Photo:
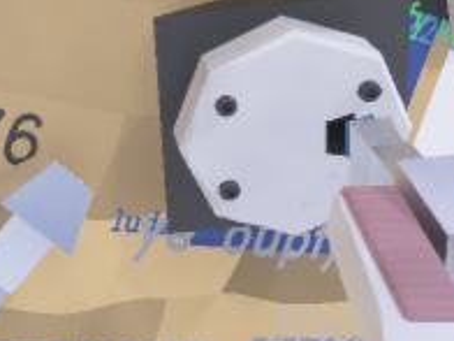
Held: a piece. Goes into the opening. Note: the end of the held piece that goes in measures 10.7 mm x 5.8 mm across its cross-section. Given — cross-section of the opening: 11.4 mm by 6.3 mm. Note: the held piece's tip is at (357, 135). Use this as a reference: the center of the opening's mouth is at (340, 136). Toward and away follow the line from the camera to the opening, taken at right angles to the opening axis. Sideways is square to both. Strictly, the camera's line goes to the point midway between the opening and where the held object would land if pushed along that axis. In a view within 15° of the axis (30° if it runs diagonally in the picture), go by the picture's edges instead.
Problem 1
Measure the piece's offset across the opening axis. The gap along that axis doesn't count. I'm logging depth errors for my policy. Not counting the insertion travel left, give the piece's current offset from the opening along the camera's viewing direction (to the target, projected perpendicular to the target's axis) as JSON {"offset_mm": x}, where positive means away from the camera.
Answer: {"offset_mm": -5.0}

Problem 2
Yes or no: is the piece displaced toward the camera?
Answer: Yes
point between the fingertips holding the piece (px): (419, 211)
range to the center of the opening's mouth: 19.8 cm
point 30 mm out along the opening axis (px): (393, 207)
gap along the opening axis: 10.8 mm
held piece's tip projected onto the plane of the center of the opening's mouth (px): (340, 114)
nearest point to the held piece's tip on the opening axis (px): (357, 159)
